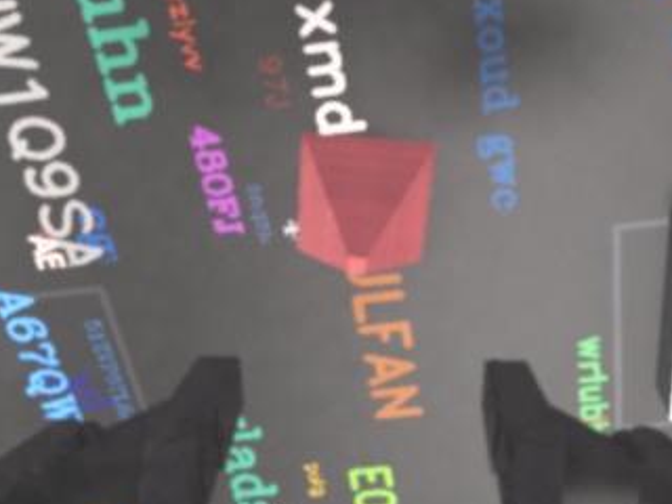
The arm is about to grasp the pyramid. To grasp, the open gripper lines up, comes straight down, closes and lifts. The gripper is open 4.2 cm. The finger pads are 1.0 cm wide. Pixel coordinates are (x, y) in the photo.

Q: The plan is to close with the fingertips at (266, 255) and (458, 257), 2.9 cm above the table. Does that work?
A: Yes.
